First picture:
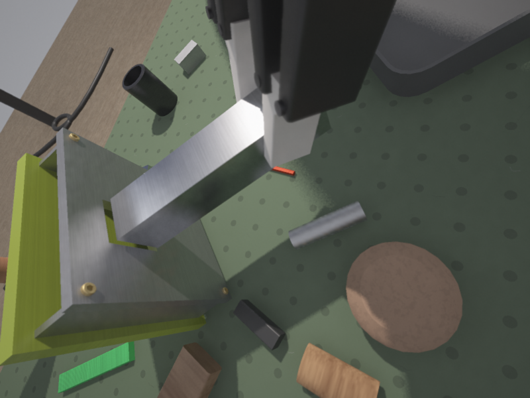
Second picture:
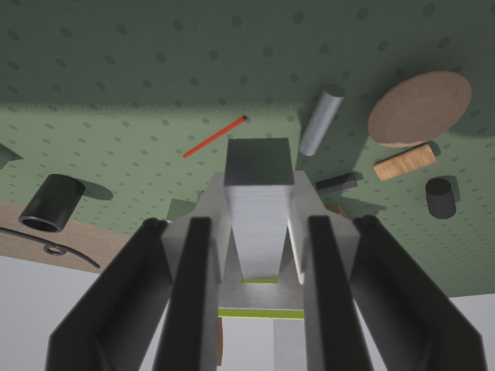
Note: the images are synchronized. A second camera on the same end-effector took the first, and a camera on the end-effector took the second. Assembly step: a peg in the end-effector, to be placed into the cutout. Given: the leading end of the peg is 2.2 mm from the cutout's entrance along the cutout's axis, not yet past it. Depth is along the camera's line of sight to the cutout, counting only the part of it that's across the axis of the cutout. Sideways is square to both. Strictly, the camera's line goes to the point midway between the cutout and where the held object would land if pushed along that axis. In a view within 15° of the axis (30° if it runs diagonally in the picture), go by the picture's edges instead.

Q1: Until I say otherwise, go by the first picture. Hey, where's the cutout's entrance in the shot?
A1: (130, 226)

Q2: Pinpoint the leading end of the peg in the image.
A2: (135, 224)

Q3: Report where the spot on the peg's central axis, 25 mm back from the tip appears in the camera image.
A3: (169, 199)

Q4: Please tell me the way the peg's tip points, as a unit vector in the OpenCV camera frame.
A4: [-0.82, 0.55, 0.15]

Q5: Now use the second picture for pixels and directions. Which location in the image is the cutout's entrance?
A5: (260, 264)

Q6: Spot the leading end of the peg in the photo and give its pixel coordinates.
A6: (260, 262)

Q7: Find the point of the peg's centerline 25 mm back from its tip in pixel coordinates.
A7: (259, 249)

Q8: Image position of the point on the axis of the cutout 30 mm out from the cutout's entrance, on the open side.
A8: (257, 251)

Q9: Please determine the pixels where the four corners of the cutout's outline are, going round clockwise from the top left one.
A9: (243, 247), (277, 247), (278, 283), (241, 282)

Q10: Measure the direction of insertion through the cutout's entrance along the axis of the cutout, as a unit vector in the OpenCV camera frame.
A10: [0.09, 0.59, 0.81]

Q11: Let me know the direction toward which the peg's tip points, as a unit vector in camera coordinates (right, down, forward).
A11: [0.03, 0.62, 0.79]

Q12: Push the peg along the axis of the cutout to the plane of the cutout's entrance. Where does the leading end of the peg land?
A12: (260, 263)

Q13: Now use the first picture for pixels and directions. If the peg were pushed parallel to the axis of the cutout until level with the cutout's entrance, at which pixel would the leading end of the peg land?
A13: (132, 226)

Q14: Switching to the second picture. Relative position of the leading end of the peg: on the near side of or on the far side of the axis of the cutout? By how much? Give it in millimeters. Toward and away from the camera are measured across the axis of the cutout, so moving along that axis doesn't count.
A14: far side, 1 mm

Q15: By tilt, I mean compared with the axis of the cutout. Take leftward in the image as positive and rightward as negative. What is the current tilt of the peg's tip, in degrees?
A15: 3.9°

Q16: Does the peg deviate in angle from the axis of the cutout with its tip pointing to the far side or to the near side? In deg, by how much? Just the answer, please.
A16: near side, 1.2°

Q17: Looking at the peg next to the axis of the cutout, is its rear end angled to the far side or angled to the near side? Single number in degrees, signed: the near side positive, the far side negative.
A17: -1.2
